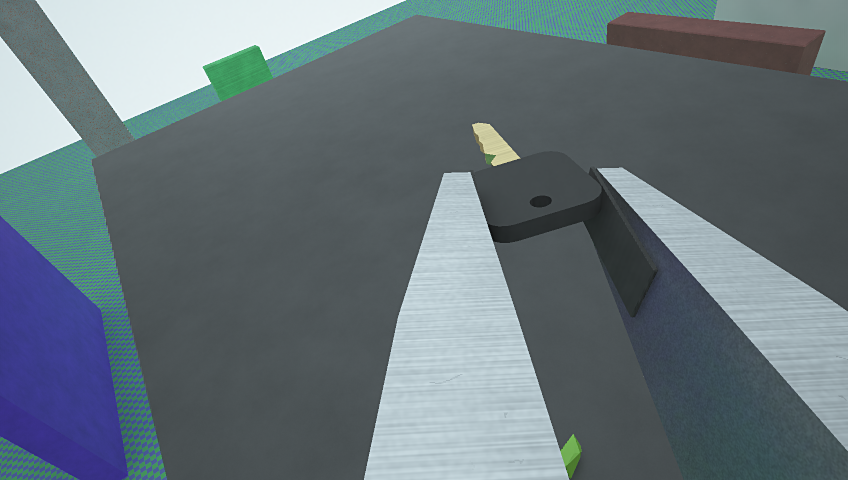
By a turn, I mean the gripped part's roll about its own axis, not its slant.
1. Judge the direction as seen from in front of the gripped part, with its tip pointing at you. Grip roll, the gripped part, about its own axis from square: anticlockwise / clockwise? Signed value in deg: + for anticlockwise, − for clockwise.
-13.0

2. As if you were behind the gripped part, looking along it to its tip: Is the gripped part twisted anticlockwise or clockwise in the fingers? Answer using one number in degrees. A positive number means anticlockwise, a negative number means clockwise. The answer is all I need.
13.0
